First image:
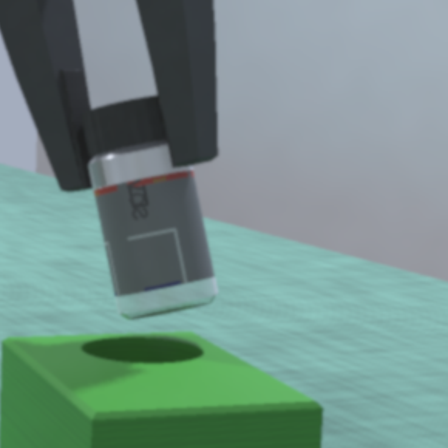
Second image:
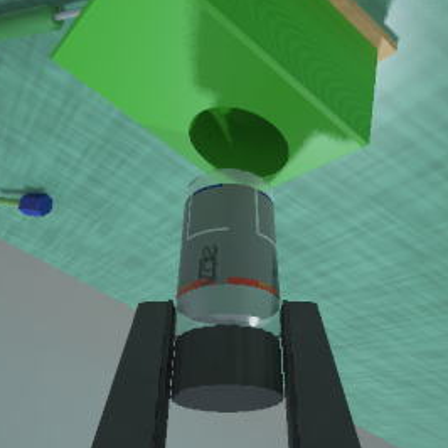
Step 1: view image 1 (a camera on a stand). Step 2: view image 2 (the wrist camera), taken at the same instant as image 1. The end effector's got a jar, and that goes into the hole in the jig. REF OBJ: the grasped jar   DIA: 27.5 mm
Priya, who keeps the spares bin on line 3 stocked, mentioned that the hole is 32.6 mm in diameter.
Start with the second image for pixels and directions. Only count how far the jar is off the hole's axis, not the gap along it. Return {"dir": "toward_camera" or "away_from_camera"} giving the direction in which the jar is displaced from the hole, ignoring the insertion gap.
{"dir": "away_from_camera"}

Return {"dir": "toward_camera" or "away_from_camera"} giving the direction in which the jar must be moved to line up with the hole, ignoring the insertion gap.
{"dir": "toward_camera"}

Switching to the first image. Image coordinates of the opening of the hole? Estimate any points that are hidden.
(142, 349)

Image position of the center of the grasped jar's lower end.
(169, 311)

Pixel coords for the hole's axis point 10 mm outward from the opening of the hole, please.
(143, 312)

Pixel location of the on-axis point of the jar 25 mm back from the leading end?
(151, 220)

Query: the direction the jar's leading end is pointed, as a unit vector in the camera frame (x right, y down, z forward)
[0.20, 0.98, -0.02]

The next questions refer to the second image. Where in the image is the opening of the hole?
(237, 144)

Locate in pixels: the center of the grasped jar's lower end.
(229, 190)

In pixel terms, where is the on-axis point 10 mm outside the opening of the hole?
(228, 169)

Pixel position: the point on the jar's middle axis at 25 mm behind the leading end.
(228, 265)

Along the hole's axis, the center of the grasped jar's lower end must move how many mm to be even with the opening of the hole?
8 mm

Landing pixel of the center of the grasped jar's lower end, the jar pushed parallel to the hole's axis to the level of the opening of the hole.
(236, 170)

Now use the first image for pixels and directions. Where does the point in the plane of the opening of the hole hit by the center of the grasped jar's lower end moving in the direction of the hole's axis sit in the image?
(168, 341)
